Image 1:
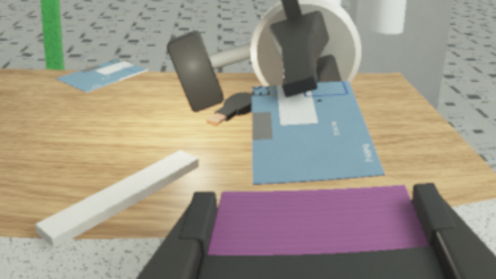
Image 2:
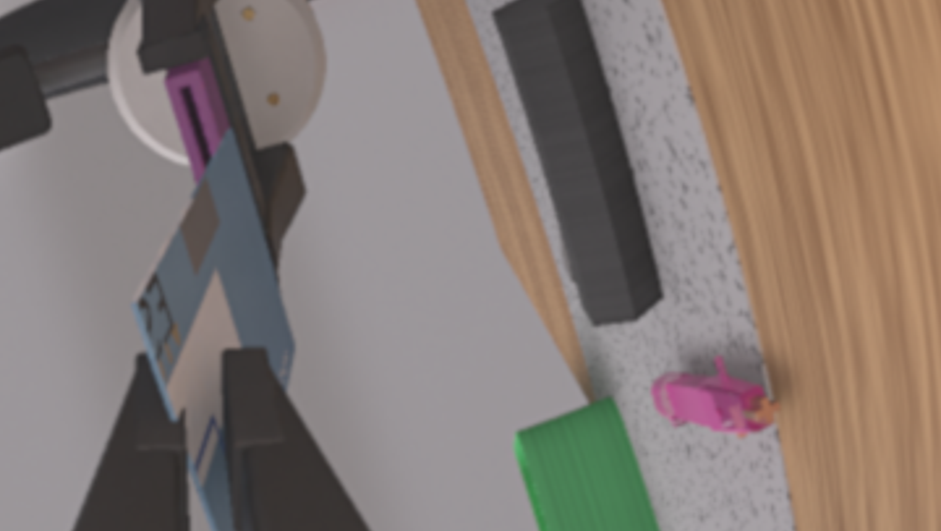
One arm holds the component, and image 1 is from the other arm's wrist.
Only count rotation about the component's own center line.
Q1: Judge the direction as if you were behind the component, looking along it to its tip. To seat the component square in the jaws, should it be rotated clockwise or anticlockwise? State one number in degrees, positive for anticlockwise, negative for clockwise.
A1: -15
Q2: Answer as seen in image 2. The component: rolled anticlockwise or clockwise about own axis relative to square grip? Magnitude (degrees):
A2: anticlockwise, 15 degrees
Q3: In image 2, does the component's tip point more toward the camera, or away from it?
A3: away
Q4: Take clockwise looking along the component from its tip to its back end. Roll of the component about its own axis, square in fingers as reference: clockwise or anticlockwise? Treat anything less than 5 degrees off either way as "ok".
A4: clockwise
